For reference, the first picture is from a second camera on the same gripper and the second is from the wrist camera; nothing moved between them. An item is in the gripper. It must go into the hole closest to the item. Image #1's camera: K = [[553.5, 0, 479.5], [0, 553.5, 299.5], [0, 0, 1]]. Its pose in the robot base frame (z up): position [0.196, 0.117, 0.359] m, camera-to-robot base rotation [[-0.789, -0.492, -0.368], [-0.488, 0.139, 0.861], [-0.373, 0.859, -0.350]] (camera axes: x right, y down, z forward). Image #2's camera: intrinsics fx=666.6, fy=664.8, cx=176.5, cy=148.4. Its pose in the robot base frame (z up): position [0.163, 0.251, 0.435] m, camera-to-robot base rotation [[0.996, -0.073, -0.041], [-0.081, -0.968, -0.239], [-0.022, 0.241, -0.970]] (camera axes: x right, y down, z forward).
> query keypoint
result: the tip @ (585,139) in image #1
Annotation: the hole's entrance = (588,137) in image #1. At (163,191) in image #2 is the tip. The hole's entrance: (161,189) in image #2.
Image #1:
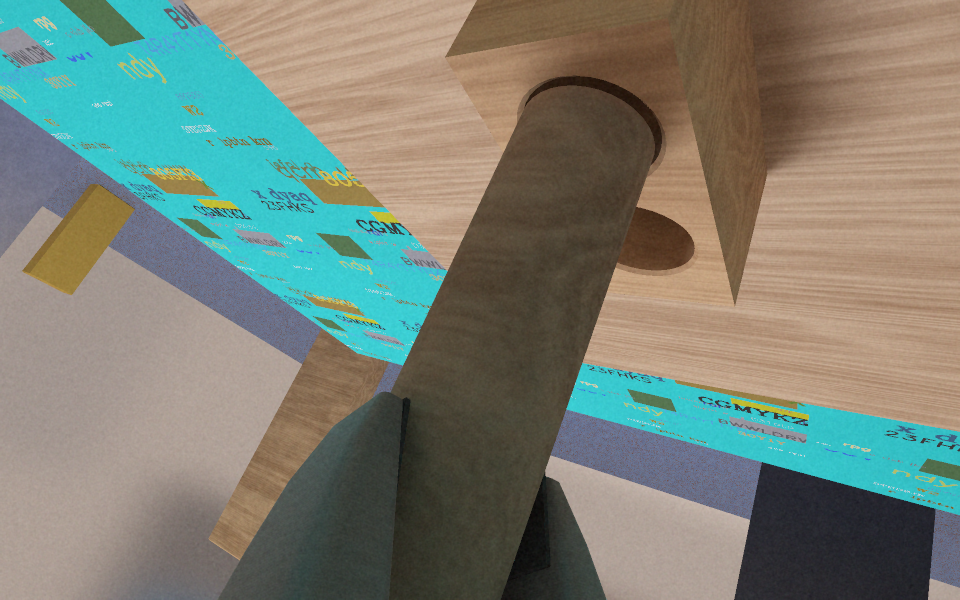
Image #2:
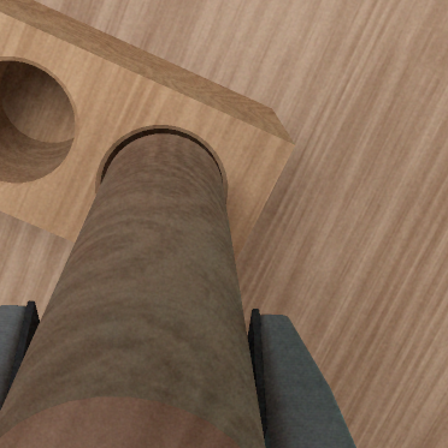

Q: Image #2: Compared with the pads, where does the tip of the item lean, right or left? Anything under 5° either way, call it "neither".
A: neither
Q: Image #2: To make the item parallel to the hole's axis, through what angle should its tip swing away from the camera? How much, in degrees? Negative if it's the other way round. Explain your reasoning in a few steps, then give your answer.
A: Tip at (163,191)
50 mm back along its center line: (151,280)
If it were straight, that would be at (151,280)
The difference has a component of 0.1 px closer to the camera
At about 5.35 px/mm, that's 0.1 / 5.35 = 0.0 mm
Its back end leans asin(0.0 / 50) = 0° that way
=> 0
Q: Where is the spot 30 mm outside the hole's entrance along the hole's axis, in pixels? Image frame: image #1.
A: (541,252)
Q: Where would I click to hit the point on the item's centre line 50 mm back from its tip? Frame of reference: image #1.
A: (500,348)
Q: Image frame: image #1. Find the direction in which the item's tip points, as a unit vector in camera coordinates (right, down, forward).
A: [0.38, -0.86, 0.35]
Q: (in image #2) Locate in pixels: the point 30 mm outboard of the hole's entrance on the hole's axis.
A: (154,234)
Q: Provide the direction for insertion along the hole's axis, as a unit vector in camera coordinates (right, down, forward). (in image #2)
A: [0.02, -0.24, 0.97]
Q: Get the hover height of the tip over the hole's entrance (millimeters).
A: 1.3 mm
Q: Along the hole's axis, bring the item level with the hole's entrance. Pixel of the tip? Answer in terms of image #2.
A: (163,190)
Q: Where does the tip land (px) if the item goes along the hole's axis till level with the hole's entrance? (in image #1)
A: (587,135)
